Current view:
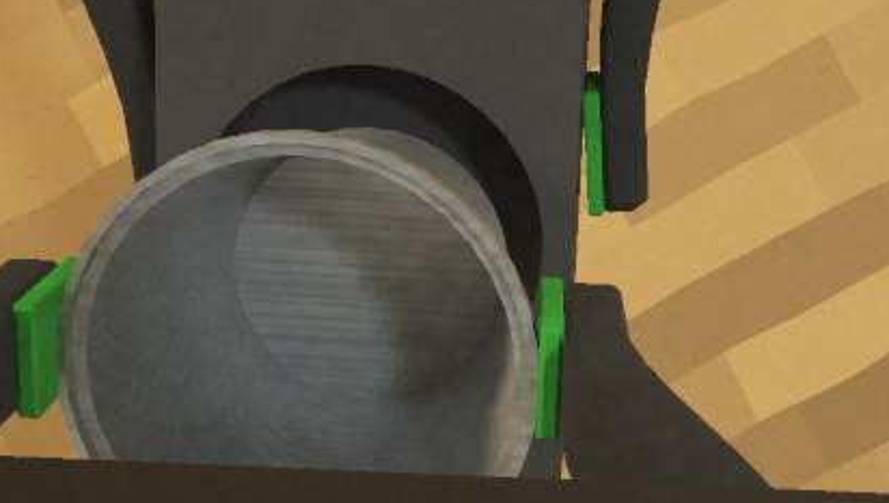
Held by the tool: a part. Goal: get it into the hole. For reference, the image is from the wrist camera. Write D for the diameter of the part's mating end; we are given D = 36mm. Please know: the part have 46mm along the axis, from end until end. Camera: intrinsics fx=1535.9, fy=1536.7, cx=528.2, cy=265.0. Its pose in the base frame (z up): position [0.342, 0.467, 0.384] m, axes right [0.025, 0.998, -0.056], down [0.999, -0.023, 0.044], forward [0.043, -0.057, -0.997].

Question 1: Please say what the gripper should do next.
It's lined up and straight, so slide it straight in.
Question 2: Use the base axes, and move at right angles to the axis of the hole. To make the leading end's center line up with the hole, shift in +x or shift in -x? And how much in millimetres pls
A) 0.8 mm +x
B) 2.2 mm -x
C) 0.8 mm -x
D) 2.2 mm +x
B
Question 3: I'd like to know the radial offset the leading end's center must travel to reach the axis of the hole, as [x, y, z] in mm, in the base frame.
[-2.2, -0.9, 0.4]
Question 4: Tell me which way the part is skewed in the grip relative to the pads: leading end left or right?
right
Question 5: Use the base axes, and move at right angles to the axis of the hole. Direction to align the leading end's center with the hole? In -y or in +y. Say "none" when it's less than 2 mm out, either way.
none
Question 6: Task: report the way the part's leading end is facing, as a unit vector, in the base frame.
[-0.19, 0.01, -0.98]
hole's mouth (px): [364, 243]
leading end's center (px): [368, 267]
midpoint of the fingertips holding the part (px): [314, 318]
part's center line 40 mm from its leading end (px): [306, 359]
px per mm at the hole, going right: 7.6
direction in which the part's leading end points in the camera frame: [0.06, -0.23, 0.97]
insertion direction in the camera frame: [0.06, -0.23, 0.97]
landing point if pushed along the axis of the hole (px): [372, 260]
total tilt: 0°
